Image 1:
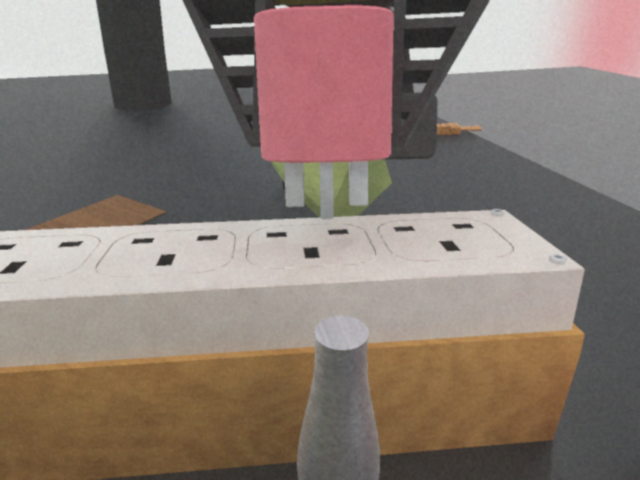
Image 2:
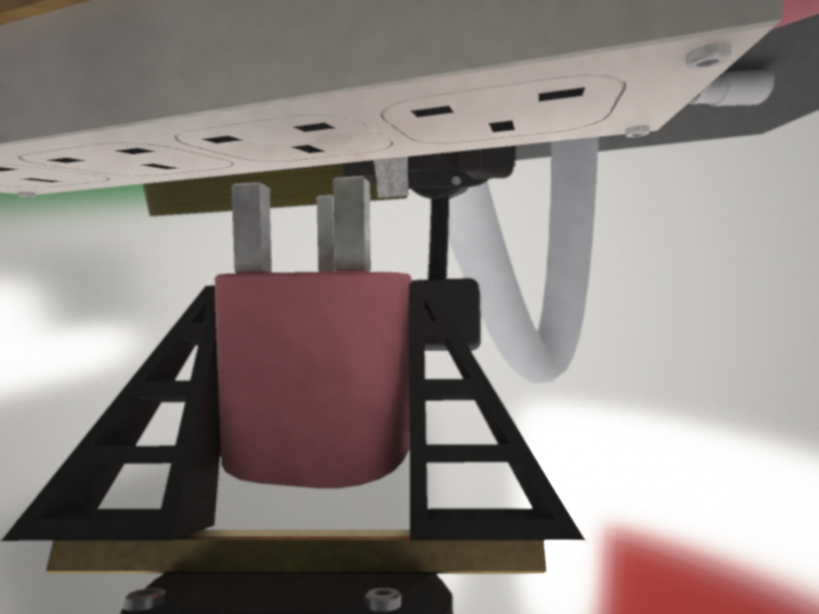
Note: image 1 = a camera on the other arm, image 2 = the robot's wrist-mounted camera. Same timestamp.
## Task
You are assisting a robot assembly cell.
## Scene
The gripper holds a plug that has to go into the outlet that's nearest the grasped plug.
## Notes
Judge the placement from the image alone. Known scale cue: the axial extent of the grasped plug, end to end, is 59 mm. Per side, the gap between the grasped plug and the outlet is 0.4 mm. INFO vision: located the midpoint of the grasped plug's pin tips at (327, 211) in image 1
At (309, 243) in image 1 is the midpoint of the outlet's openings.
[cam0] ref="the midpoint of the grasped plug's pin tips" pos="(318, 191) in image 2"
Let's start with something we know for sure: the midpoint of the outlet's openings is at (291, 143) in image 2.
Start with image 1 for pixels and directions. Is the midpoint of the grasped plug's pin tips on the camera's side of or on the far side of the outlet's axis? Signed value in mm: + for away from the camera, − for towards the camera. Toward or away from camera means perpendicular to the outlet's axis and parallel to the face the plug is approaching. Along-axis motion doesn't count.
+1.0

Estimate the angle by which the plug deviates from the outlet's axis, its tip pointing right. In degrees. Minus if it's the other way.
+1

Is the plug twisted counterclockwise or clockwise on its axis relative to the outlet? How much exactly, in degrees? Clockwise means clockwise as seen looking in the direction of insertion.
clockwise, 6°

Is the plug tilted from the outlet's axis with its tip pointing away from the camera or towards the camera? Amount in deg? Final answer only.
towards, 6°
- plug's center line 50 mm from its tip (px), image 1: (324, 50)
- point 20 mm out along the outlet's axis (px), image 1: (308, 186)
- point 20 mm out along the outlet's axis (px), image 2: (299, 232)
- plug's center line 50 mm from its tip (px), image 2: (323, 409)
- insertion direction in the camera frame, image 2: [-0.04, -0.99, -0.16]
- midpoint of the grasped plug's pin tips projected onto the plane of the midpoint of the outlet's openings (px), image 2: (314, 139)
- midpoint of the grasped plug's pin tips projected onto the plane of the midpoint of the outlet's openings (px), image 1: (327, 242)
